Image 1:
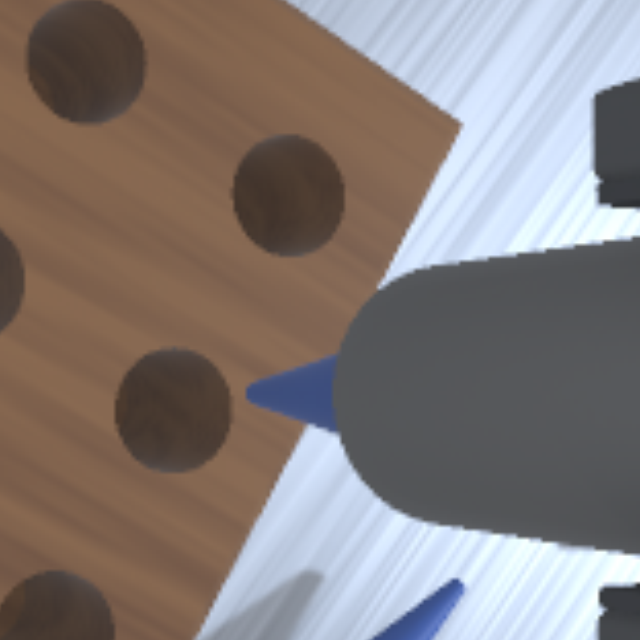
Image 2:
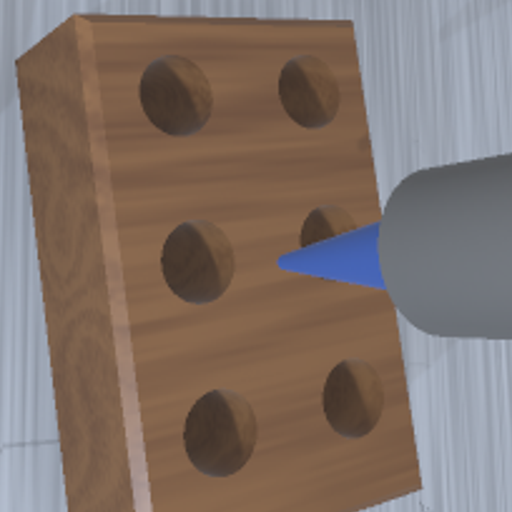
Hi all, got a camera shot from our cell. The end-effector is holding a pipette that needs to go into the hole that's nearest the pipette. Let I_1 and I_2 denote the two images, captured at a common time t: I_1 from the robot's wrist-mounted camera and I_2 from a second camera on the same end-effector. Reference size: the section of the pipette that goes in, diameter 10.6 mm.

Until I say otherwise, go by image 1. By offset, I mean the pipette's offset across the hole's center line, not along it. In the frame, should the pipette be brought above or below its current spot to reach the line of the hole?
Below
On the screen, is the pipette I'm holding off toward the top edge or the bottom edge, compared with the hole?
top
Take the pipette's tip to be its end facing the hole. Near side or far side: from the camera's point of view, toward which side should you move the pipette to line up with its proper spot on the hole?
Far side
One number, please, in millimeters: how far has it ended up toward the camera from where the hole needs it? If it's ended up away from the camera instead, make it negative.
+1 mm
